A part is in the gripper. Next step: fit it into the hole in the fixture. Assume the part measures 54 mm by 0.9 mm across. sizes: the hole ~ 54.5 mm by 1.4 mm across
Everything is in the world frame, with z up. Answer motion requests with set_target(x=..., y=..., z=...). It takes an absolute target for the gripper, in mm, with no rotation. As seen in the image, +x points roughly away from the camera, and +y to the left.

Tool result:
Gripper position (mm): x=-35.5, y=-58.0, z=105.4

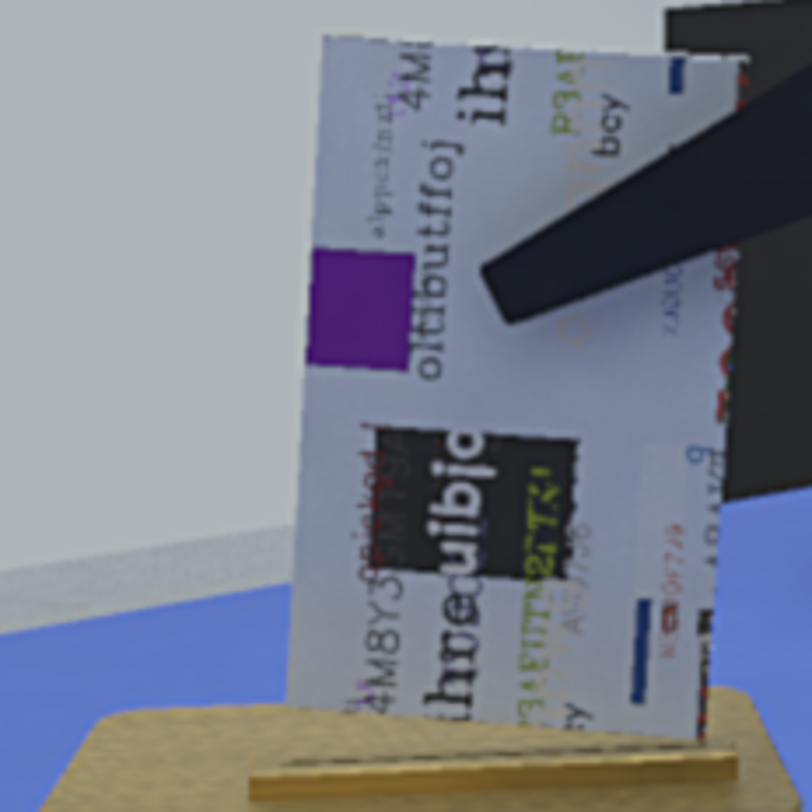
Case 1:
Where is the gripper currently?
x=-35.5, y=-58.0, z=105.4

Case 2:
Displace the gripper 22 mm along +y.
set_target(x=-35.5, y=-36.0, z=105.4)
